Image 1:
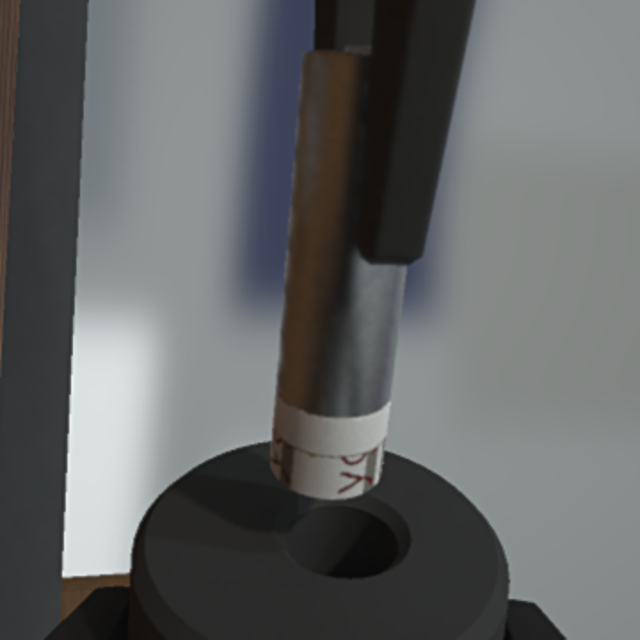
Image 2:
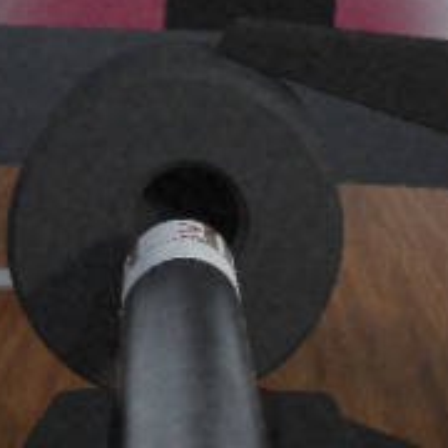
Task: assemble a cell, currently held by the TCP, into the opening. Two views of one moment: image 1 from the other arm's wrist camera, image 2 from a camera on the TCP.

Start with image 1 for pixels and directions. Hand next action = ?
Swing the cell's tail end 4 degrees further from the camera, pivoting on its tip. Move the cell 4 mm to the right. Then slide it straight in.
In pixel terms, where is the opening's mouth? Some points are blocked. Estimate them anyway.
(342, 529)
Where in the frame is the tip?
(325, 464)
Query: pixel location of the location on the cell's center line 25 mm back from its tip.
(340, 320)
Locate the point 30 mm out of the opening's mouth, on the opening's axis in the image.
(357, 357)
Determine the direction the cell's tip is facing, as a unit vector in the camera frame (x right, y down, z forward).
[-0.09, 0.97, 0.21]
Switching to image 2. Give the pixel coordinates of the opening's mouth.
(186, 223)
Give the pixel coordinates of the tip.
(179, 274)
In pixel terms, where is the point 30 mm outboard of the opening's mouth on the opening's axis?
(180, 310)
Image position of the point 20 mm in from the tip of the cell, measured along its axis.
(183, 341)
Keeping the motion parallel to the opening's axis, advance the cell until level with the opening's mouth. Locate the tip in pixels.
(181, 243)
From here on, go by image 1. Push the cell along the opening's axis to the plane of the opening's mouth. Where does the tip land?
(320, 528)
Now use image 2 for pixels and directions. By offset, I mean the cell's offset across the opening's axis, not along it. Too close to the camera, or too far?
Too far.
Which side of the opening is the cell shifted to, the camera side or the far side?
The far side, 4 mm.
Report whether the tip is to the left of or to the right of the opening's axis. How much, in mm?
1 mm left
